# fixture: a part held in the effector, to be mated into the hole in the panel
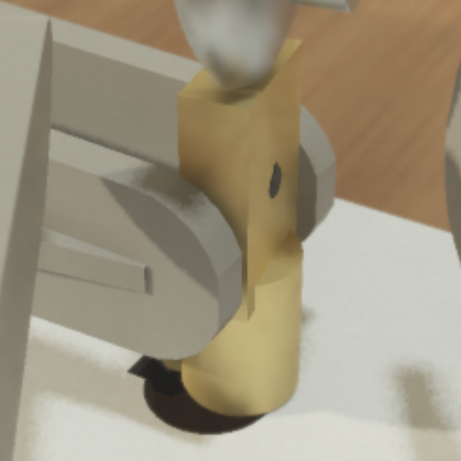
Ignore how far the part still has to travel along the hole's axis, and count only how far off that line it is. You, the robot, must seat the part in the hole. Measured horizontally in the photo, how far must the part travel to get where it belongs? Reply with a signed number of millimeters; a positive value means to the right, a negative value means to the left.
-3.3 mm
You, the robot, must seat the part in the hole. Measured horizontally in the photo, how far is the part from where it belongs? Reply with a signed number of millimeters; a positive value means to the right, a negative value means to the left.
+3.3 mm
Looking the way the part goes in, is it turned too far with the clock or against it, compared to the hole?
Against it
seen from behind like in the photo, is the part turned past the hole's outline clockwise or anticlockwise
anticlockwise
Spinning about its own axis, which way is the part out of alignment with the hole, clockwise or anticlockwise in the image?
It's out anticlockwise.
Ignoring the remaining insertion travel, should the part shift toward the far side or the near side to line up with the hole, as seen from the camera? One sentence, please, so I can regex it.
It should shift toward the near side.
